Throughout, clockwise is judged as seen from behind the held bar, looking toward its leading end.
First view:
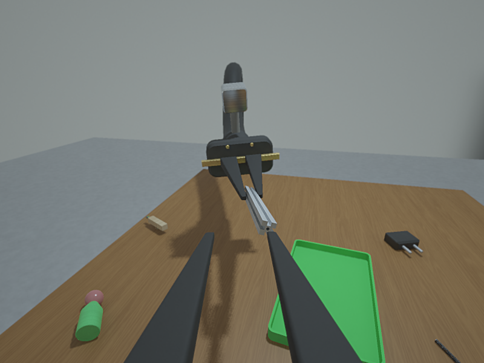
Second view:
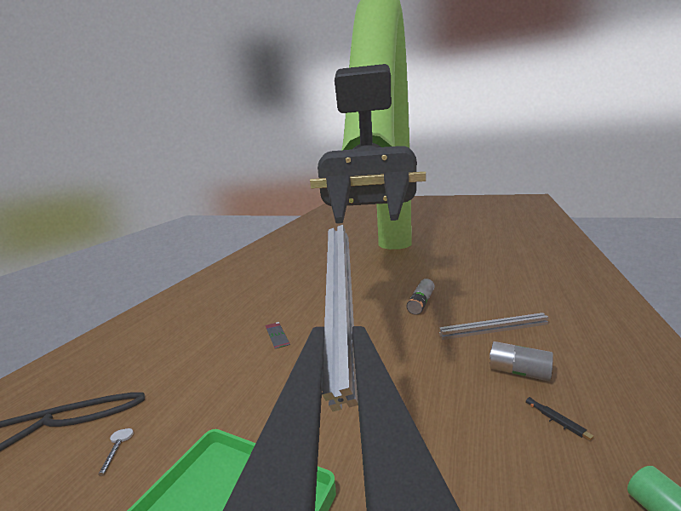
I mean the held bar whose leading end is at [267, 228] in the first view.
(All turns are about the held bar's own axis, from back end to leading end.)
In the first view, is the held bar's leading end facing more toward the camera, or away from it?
toward
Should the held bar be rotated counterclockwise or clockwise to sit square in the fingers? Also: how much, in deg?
clockwise, 21°
